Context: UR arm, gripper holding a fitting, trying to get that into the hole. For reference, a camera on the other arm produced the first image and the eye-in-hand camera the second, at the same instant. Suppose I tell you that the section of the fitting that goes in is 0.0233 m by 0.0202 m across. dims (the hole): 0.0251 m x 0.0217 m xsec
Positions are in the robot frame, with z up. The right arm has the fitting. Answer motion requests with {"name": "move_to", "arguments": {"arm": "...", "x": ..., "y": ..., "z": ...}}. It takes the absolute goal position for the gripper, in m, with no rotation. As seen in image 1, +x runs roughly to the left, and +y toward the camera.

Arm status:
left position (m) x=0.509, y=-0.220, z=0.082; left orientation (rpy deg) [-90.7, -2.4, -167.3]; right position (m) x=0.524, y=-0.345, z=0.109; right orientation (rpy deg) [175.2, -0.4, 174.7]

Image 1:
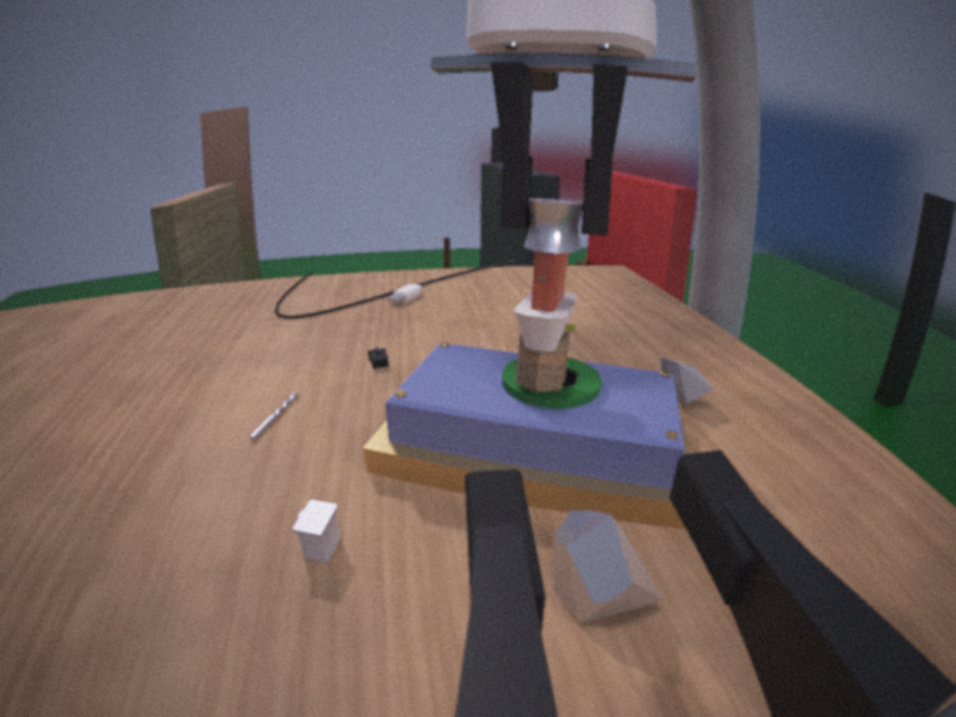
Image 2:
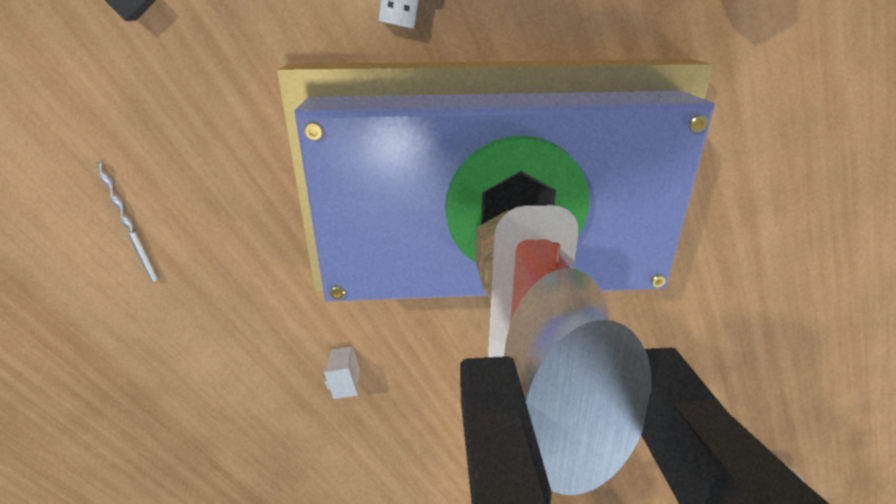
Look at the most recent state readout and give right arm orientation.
[175.2, -0.4, 174.7]

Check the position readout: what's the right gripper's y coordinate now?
-0.345
